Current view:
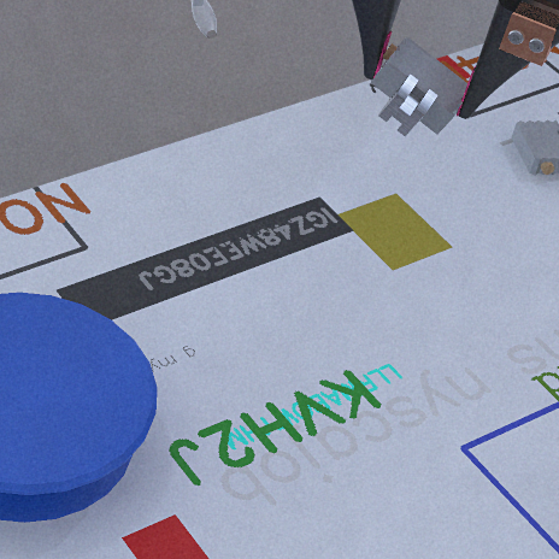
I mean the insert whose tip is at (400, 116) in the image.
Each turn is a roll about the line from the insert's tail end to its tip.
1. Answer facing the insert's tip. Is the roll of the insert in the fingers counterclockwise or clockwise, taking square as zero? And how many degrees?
Clockwise, 19°
